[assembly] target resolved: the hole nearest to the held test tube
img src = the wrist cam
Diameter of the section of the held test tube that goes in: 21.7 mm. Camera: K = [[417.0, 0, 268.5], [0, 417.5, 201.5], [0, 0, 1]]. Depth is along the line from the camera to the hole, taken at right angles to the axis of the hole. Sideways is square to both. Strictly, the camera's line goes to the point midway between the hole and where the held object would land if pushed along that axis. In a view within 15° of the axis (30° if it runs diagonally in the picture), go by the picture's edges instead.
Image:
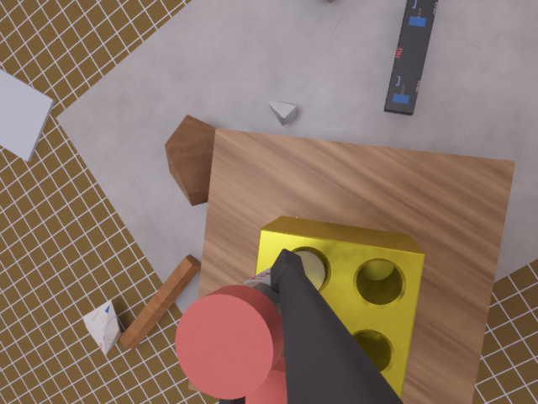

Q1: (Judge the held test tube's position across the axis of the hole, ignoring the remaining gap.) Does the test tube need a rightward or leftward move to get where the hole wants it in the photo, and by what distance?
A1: Rightward, 0.8 mm
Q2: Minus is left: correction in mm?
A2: 0.8 mm
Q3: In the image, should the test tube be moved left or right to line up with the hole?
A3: Right
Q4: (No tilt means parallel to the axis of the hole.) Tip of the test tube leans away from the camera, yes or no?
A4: Yes
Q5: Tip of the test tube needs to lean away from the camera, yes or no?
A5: No
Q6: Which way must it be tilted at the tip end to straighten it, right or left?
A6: left
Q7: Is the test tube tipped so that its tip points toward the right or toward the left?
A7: Its tip points toward the right.
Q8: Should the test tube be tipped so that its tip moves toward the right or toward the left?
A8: Its tip should move toward the left.
